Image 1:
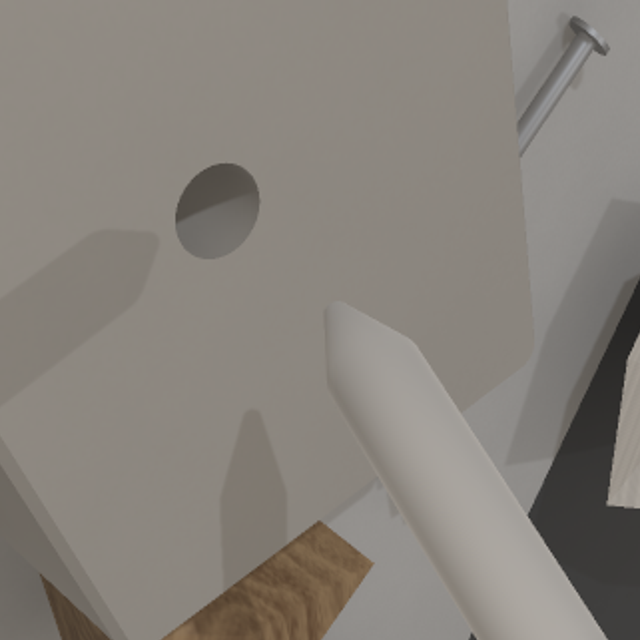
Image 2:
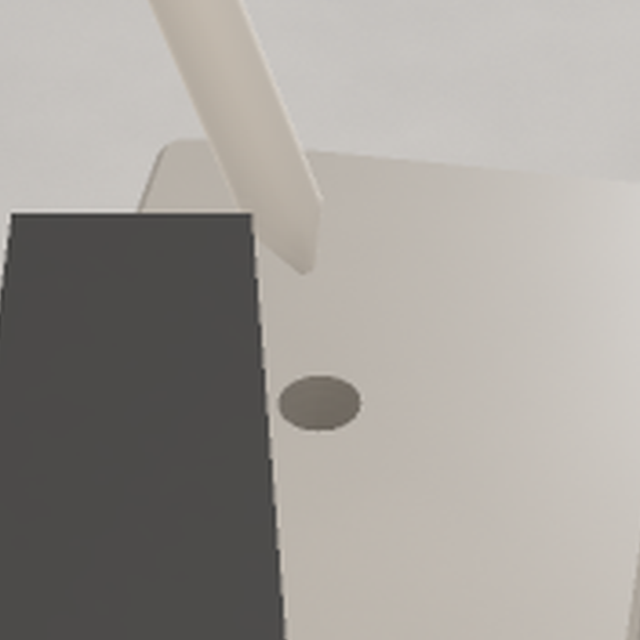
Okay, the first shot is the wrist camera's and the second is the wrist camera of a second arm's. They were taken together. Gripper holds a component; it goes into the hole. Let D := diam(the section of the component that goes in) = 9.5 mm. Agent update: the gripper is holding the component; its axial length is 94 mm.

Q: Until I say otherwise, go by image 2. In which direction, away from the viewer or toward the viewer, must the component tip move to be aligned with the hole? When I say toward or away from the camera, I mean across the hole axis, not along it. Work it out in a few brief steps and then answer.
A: Image 2: tip at (306,267), hole at (319,403)
Image 1: tip at (335,311), hole at (218,212)
Let g be the gap along the axis, d the offset away from image 2's camera, and s the offset to the right in image 2
s ≈ -1.3 mm
In image 2 it looks 16.1 mm out along the axis: 0.74 g + 0.67 d = 16.1
In image 1 it looks 12.9 mm out along the axis: 0.72 g - 0.66 d + 0.21 s = 12.9
Solving: g = 20.0 mm, d = 1.9 mm
So: Toward
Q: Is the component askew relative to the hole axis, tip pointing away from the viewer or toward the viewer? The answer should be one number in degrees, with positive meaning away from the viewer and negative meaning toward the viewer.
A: -1
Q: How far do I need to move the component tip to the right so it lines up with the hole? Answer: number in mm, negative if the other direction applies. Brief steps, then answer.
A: Tip at (306,267), hole at (319,403)
Gap along the axis ≈ 20.0 mm
Pushed straight in, it lands at (309,393)
Its miss has a component of 10.2 px to the left
Scale that way ≈ 8.15 px/mm
Offset = 10.2 / 8.15 = 1.3 mm
So: 1.3
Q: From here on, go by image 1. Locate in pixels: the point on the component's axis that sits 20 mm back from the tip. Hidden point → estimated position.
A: (429,460)
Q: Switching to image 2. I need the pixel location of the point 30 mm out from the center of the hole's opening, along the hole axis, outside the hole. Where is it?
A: (315,209)
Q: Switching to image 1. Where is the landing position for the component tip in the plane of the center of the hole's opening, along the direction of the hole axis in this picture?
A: (201,207)
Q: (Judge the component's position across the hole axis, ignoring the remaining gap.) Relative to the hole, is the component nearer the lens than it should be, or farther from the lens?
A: Nearer
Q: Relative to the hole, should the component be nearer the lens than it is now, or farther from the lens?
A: Farther
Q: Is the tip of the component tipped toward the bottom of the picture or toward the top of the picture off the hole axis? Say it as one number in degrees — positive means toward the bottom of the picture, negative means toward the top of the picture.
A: -16
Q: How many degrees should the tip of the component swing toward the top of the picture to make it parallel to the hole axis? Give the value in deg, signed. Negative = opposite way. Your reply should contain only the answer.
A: -16
